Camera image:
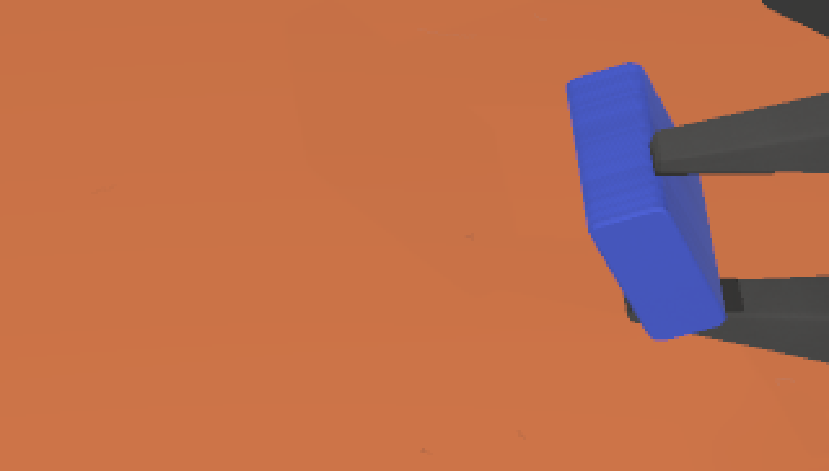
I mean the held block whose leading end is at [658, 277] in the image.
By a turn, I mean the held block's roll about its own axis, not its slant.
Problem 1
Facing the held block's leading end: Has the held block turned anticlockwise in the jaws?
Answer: Yes

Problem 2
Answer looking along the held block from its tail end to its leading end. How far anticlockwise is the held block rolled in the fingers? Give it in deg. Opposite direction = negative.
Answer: -25

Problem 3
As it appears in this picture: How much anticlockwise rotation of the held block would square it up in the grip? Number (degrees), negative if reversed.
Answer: -25

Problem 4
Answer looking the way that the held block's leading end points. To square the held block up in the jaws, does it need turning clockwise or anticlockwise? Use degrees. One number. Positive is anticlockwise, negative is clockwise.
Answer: 25
